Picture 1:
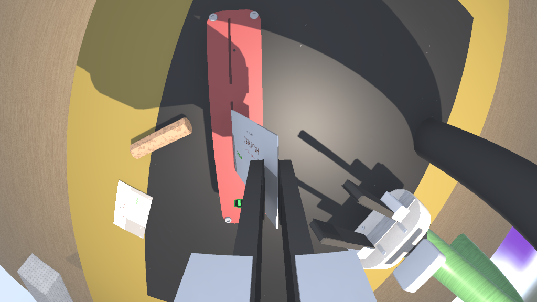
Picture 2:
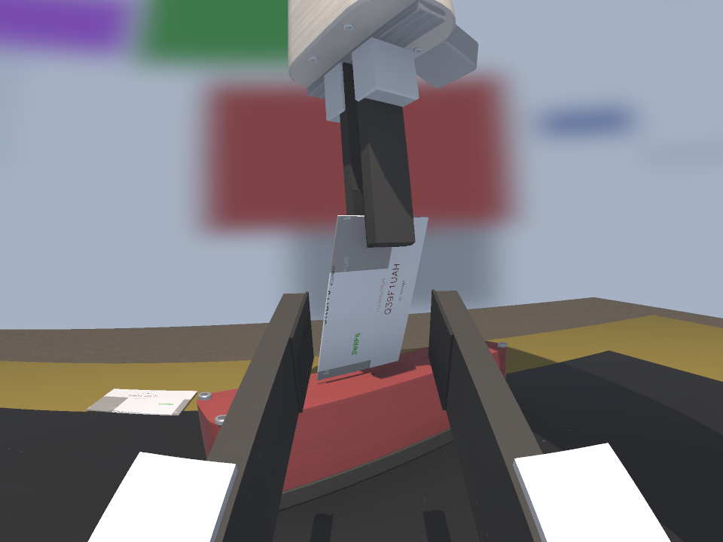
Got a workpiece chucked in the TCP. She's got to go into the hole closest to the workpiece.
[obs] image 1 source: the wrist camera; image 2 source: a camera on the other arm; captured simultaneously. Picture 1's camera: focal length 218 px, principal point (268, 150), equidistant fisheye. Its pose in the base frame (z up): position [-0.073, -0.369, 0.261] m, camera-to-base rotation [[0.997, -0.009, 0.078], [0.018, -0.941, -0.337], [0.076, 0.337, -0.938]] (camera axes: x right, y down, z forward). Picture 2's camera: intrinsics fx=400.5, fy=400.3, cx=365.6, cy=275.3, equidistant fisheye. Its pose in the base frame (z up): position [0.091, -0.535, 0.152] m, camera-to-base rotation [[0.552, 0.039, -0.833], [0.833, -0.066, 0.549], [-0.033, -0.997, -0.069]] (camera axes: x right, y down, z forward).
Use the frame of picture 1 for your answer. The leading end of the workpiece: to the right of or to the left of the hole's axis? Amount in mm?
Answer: Right, 1.6 mm
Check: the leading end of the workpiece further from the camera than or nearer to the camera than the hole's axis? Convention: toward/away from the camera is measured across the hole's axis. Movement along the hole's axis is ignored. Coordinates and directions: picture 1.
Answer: Further
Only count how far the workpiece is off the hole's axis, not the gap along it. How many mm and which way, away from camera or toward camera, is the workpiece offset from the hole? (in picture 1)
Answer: 5.4 mm away from the camera.
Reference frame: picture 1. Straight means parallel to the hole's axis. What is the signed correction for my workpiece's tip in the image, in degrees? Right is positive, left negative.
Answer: 18°
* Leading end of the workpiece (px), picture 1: (233, 141)
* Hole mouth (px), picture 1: (233, 133)
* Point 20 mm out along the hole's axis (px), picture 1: (231, 140)
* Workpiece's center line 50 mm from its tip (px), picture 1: (253, 162)
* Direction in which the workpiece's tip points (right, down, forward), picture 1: [-0.40, -0.31, 0.86]
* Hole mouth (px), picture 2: (368, 372)
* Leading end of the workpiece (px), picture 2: (360, 370)
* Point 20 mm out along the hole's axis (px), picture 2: (367, 337)
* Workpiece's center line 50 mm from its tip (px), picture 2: (374, 286)
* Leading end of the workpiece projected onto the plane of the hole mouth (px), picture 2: (360, 374)
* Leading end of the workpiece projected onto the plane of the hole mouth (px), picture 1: (233, 140)
